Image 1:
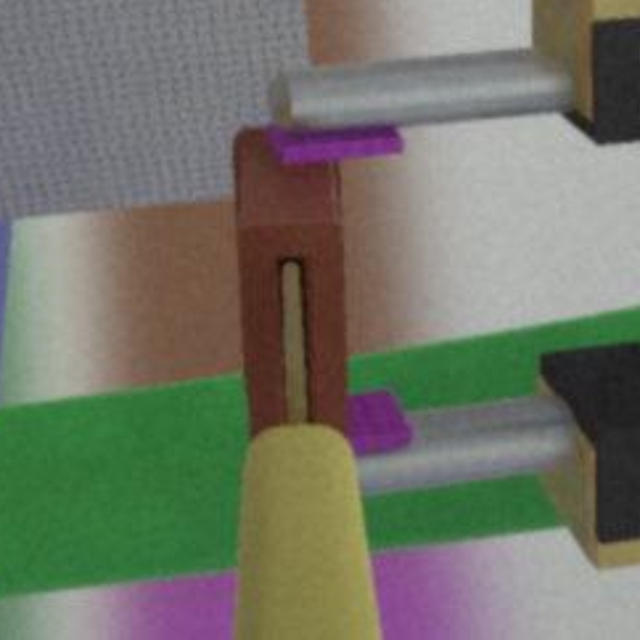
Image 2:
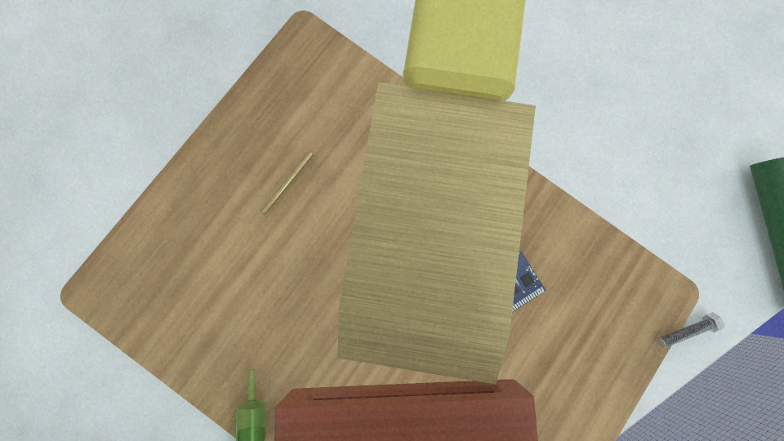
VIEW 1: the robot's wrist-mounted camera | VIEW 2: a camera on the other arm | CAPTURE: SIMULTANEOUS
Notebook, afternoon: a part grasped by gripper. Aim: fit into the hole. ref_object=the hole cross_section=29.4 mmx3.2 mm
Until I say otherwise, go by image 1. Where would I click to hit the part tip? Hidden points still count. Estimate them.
[295, 371]

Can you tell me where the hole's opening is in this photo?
[296, 375]

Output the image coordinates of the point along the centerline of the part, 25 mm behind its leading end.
[298, 444]

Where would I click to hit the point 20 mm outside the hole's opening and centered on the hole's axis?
[300, 466]

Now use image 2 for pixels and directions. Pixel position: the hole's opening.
[403, 392]

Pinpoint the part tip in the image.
[416, 370]

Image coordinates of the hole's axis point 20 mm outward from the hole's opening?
[398, 266]

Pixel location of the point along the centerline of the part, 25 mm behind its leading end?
[438, 218]

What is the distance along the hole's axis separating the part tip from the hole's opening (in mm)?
3.3 mm

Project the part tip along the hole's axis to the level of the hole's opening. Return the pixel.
[417, 391]

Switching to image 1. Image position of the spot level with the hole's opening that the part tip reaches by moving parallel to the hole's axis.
[294, 358]

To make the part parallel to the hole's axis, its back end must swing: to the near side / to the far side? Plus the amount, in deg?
far side, 11°

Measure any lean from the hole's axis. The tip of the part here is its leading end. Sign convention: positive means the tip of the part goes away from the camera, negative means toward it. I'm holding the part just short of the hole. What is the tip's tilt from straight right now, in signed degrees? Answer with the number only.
11

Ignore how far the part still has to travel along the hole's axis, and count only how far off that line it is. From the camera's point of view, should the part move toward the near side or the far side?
Toward the far side.
